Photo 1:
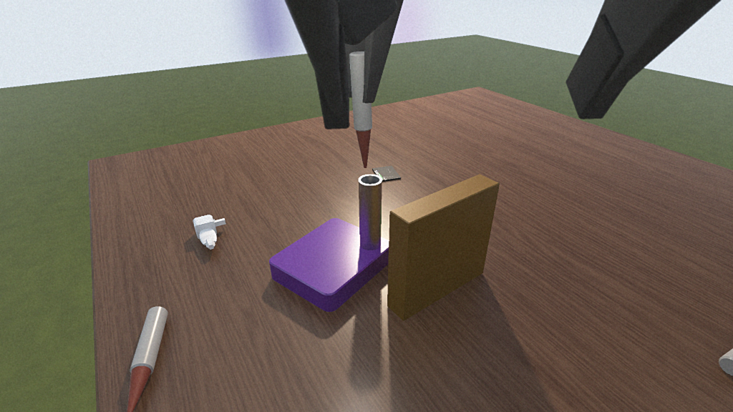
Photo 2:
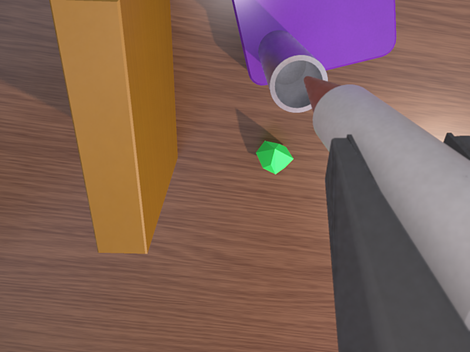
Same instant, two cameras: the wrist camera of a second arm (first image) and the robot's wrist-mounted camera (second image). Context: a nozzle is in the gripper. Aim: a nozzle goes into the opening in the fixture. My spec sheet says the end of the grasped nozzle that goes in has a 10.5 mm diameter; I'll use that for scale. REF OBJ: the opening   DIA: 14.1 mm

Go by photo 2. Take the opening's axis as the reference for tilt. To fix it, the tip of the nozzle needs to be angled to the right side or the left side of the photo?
It needs to be angled to the right side.
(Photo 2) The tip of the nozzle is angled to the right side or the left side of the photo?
It is angled to the left side.
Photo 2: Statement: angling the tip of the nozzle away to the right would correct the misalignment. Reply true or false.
true
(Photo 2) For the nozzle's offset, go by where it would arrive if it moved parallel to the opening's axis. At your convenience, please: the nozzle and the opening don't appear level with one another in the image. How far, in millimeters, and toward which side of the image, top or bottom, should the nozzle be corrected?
Toward the bottom, 4.2 mm
